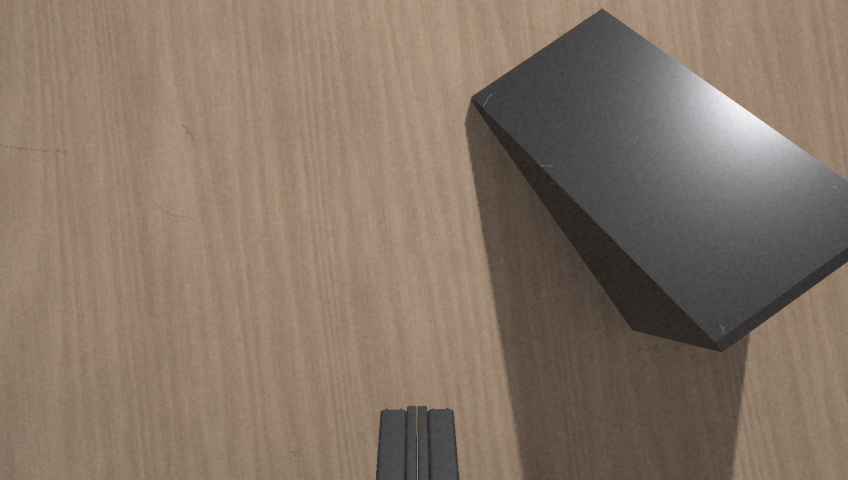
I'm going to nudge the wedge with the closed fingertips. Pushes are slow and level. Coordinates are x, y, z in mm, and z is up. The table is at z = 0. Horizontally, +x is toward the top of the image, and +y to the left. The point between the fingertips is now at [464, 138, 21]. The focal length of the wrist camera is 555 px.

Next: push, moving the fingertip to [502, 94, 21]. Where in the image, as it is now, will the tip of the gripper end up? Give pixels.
[631, 236]

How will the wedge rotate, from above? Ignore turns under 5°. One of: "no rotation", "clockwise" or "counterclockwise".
no rotation

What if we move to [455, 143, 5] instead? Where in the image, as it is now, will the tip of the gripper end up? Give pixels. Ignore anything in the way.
[395, 447]

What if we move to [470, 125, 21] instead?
[484, 397]

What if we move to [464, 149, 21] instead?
[364, 427]
